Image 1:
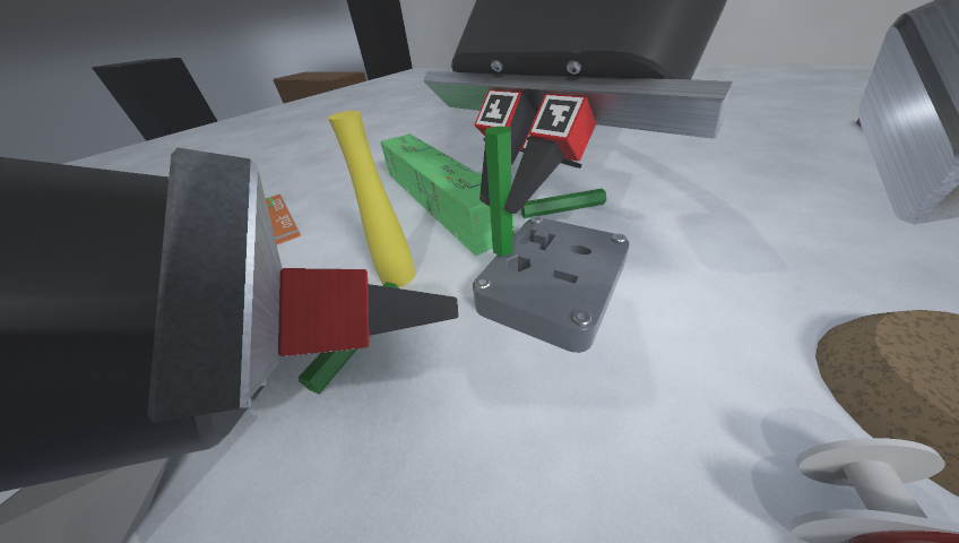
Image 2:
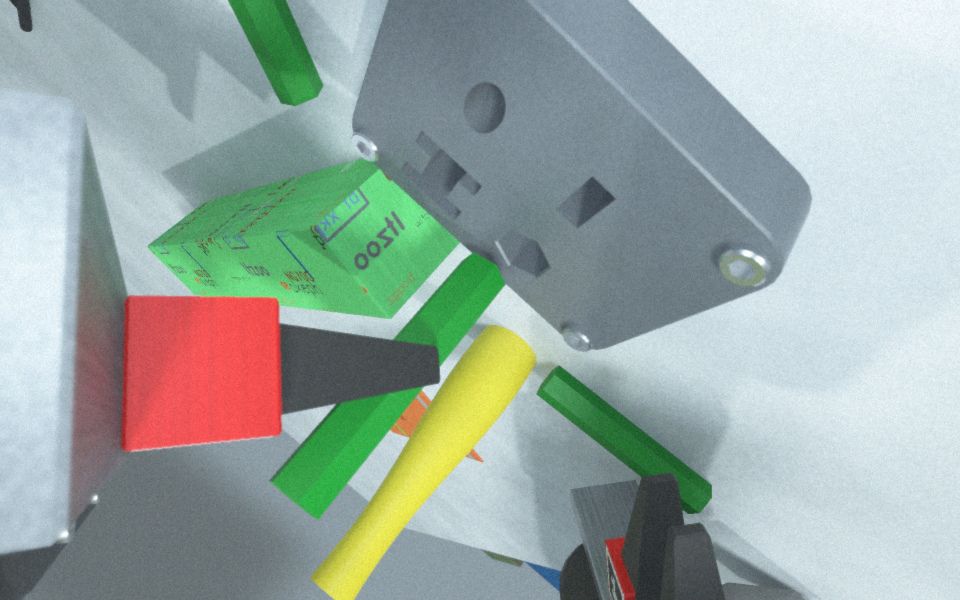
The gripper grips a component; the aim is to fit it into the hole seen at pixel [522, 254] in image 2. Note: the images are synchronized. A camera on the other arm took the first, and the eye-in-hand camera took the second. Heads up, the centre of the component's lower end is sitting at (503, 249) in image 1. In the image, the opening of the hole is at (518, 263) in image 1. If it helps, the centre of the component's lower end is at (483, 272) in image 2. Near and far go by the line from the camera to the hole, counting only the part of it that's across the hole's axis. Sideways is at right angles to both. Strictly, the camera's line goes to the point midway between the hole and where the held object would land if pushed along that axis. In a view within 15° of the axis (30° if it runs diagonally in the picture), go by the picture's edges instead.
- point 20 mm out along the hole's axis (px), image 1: (518, 226)
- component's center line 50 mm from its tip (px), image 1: (498, 144)
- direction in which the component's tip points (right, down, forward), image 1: [0.08, 0.76, 0.64]
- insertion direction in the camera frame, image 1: [0.09, 0.76, 0.64]
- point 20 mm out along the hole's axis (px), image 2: (463, 327)
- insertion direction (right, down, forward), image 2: [0.56, -0.69, 0.47]
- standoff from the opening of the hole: 3.0 mm
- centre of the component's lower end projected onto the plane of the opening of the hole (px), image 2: (491, 262)
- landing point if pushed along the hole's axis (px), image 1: (503, 254)

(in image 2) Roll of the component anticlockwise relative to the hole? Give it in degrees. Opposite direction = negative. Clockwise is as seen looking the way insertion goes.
-5

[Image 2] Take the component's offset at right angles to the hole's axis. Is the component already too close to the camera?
No

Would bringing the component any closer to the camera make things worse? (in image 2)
No

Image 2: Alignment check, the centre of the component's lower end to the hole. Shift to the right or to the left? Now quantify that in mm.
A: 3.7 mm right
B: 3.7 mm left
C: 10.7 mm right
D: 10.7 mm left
A

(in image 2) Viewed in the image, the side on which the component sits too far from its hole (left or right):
Left

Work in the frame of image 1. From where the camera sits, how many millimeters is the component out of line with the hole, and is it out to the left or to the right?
7.3 mm, to the left

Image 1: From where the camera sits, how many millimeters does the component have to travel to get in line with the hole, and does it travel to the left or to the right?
7.3 mm, to the right
